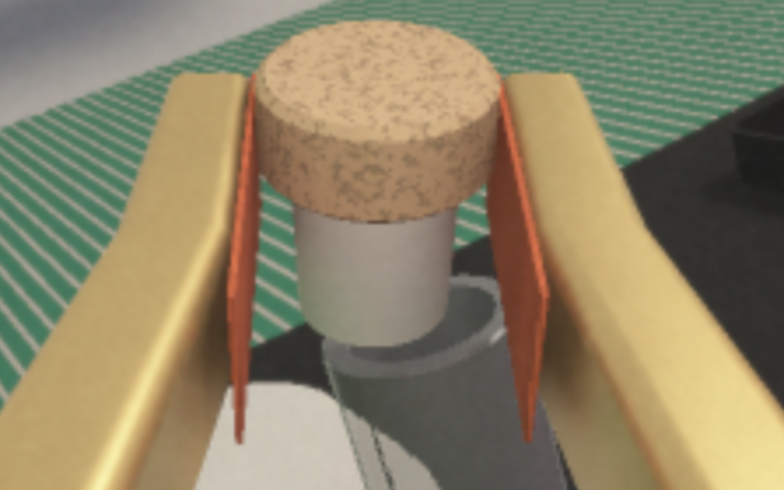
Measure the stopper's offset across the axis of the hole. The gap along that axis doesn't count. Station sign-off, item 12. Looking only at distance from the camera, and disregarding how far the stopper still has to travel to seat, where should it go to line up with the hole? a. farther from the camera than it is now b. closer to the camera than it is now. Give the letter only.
a
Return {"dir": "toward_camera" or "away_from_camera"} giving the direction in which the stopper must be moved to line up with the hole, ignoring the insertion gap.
{"dir": "away_from_camera"}
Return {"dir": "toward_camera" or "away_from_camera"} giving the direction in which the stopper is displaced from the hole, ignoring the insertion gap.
{"dir": "toward_camera"}
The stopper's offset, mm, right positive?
-4.3 mm
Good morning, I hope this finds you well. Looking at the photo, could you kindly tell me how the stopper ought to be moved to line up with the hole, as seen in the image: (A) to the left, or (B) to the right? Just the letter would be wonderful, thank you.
B
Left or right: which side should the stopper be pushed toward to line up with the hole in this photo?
right
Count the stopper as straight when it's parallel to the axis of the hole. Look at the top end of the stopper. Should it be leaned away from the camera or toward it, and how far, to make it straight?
Away from the camera, 15 degrees
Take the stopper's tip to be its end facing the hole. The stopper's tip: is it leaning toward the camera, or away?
away
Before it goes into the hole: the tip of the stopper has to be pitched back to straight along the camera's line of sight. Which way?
Toward the lens
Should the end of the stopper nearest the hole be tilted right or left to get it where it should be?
right
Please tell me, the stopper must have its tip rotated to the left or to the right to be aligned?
To the right.
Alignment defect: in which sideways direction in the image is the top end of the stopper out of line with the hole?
Right
